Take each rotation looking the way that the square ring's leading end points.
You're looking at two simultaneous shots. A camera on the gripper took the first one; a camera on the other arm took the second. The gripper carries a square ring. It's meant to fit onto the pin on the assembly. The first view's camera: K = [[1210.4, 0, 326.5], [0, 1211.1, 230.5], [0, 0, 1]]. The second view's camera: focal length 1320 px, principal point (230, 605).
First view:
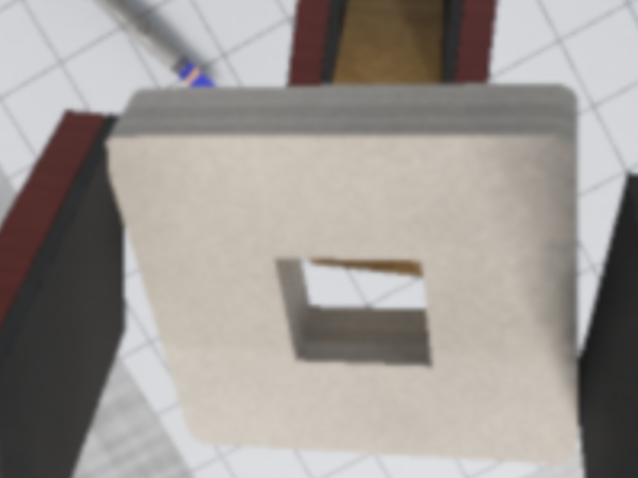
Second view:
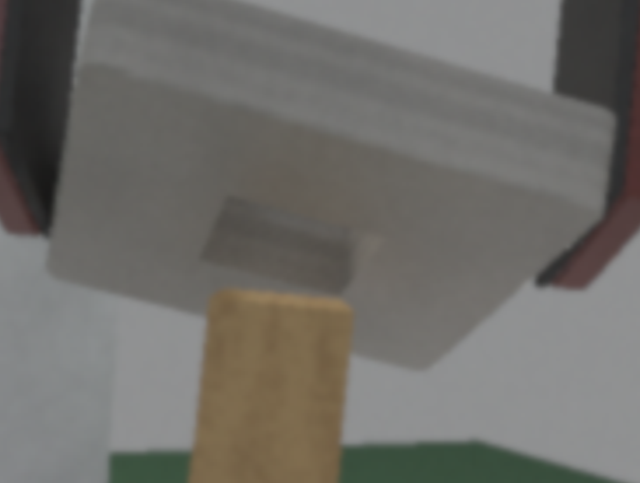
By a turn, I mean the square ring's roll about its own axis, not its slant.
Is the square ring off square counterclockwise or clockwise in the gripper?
Counterclockwise
